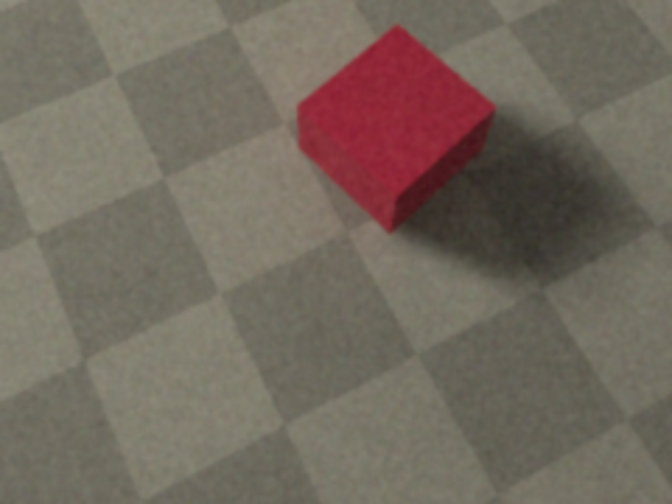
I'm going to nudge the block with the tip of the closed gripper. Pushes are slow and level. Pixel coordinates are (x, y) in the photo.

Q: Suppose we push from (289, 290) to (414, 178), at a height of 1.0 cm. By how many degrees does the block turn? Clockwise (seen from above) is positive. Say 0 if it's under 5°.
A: -38
